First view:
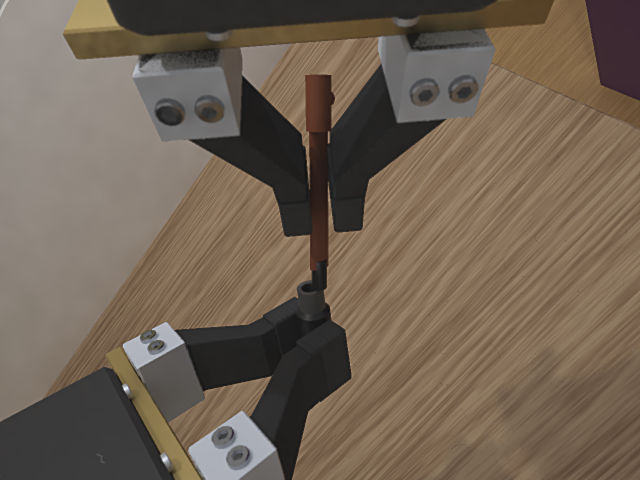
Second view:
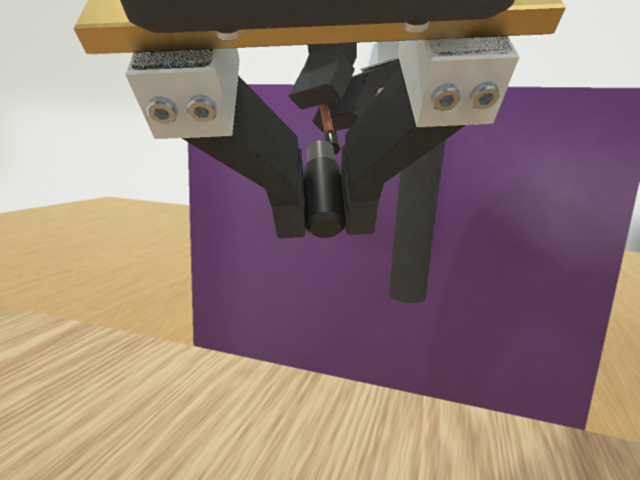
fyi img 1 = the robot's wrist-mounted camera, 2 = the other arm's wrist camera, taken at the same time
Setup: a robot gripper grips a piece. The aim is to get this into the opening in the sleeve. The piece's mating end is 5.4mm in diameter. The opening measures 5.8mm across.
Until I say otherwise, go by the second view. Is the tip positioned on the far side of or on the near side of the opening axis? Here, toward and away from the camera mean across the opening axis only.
far side

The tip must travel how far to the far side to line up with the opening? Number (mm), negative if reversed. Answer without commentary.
-1.1

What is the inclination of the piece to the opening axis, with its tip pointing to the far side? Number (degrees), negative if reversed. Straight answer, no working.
-10

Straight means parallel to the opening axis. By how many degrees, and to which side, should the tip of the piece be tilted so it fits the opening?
3° to the left

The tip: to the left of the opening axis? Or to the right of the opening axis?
right
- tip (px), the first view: (319, 287)
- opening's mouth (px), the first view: (309, 287)
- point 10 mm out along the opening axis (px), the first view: (306, 262)
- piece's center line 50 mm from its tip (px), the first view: (318, 139)
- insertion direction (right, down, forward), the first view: [0.10, 0.89, 0.45]
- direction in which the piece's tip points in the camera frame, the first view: [0.00, 0.95, 0.31]
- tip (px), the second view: (332, 149)
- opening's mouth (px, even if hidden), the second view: (320, 150)
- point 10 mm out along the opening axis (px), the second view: (319, 132)
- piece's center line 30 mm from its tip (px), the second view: (324, 109)
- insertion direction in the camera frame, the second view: [0.05, 0.80, -0.59]
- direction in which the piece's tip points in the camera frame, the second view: [0.09, 0.69, -0.72]
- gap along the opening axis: 1.5 mm
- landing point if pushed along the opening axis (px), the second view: (333, 152)
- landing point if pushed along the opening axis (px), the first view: (319, 291)
